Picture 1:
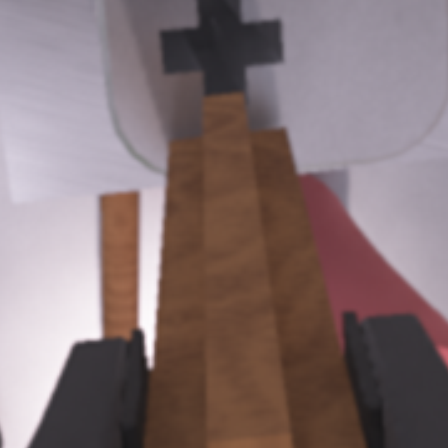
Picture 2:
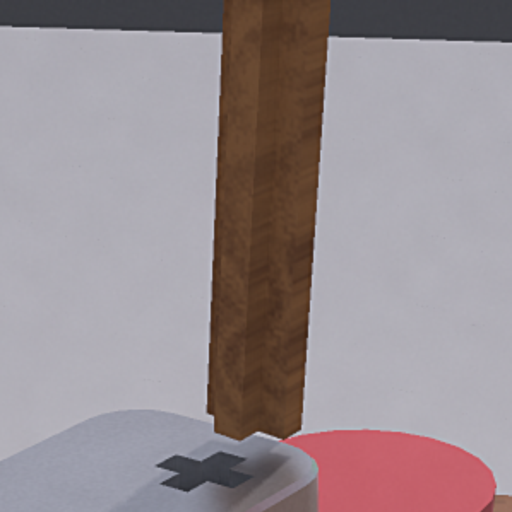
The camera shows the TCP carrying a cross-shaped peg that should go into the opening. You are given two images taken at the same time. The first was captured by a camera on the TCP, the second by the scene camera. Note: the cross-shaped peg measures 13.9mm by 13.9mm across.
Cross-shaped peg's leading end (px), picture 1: (229, 153)
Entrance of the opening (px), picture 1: (222, 47)
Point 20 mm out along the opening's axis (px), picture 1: (242, 78)
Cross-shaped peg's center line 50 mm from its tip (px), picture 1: (241, 299)
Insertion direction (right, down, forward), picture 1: [-0.12, -0.38, 0.92]
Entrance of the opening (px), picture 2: (204, 471)
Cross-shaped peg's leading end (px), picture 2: (253, 421)
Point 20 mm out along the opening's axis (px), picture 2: (198, 341)
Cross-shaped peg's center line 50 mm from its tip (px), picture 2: (272, 88)
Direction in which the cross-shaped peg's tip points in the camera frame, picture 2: [-0.09, 0.86, 0.51]
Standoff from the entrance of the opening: 0.4 cm
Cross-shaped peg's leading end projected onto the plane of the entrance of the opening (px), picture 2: (254, 445)
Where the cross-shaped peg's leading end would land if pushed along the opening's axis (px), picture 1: (226, 145)
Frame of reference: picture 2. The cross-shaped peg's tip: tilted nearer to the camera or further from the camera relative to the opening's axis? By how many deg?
Further, 3°
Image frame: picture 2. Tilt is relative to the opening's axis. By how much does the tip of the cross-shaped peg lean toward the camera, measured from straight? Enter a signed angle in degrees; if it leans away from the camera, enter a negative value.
-3°
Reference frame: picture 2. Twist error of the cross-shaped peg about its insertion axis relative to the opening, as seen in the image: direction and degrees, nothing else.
counterclockwise 2°
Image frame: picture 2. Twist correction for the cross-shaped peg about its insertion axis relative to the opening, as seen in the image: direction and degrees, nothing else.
clockwise 2°
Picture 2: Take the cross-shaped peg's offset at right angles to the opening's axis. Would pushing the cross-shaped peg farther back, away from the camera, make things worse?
Yes
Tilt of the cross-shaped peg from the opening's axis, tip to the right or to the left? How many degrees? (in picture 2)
Left, 4°
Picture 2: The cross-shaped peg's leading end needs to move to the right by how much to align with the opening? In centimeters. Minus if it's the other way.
-0.8
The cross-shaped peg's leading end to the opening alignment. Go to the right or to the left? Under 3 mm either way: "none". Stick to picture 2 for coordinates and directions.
Left
